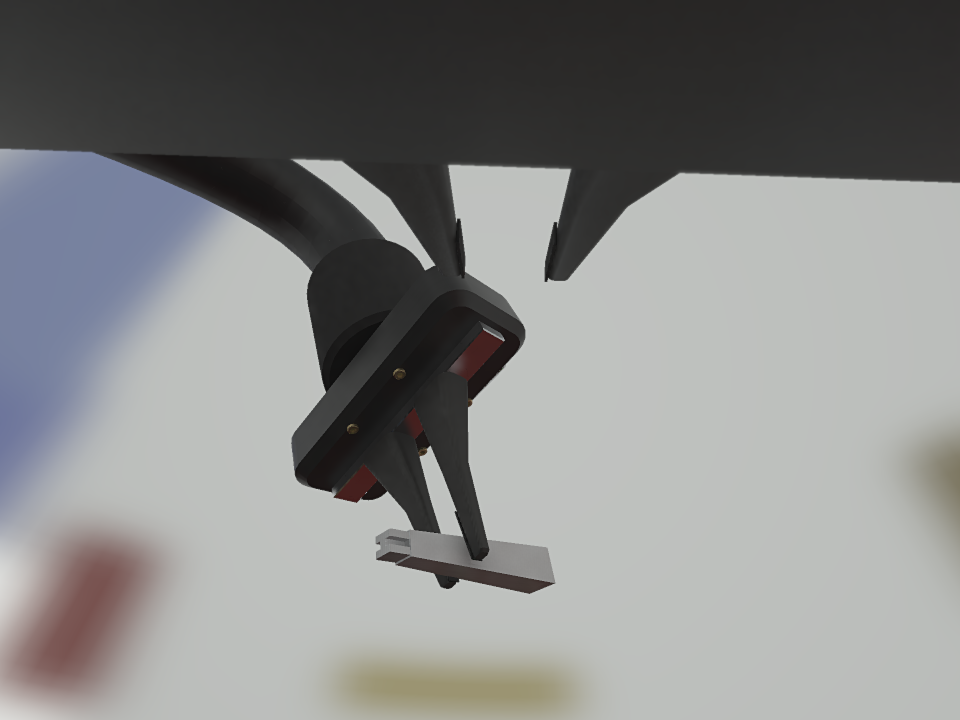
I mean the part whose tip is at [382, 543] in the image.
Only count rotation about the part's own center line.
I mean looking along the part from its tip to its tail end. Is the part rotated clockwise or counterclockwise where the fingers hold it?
Clockwise
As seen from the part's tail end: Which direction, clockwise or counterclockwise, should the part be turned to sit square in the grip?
Clockwise
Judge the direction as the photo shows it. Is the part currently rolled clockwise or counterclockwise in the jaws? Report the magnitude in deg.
15° clockwise
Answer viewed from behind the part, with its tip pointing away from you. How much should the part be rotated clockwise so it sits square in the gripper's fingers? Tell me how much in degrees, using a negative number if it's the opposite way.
15
